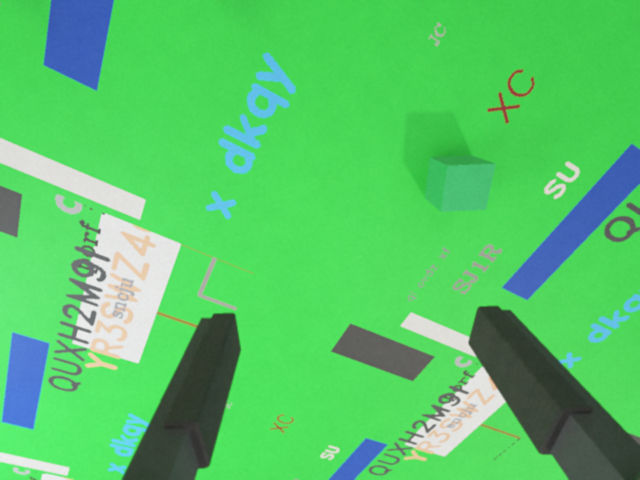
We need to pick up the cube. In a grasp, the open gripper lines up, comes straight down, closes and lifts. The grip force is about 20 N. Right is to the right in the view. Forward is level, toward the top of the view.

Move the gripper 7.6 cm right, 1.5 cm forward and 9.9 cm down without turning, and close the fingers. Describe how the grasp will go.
It's held firmly, and lifts cleanly.

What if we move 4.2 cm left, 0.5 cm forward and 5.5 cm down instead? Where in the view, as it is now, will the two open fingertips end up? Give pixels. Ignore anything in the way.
(173, 246) and (334, 243)

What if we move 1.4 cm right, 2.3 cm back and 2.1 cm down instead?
(287, 337) and (467, 332)

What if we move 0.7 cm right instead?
(259, 331) and (491, 324)

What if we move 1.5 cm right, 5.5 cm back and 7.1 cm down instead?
(296, 319) and (420, 316)
